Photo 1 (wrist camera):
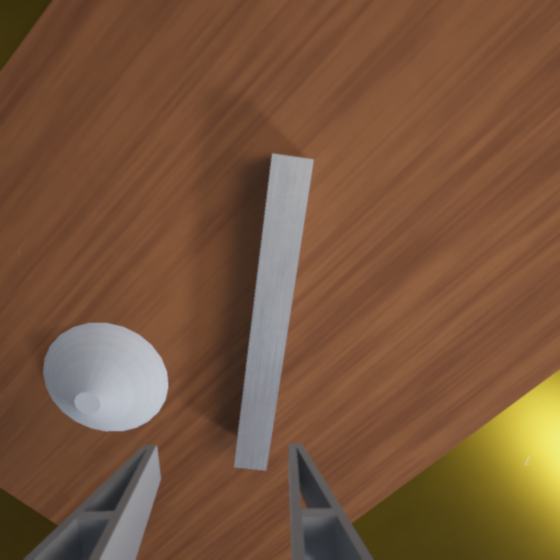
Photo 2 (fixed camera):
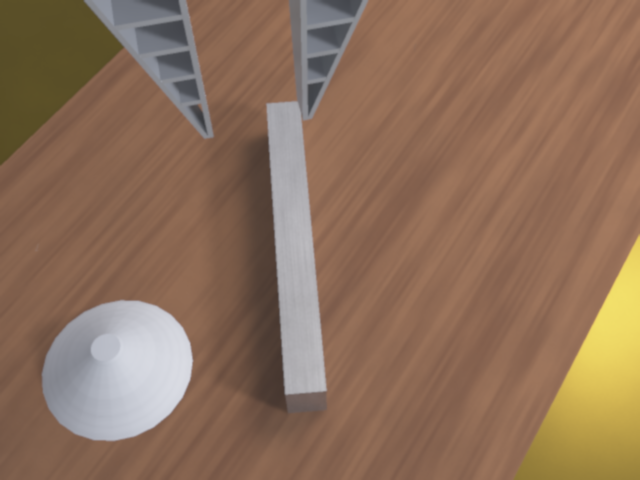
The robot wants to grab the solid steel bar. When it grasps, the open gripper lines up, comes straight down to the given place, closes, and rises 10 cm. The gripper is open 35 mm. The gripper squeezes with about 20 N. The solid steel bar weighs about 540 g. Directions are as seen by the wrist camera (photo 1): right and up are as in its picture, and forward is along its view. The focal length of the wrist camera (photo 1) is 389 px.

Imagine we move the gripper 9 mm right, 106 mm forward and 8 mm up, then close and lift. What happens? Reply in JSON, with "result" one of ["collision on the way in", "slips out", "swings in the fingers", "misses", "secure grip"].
{"result": "secure grip"}
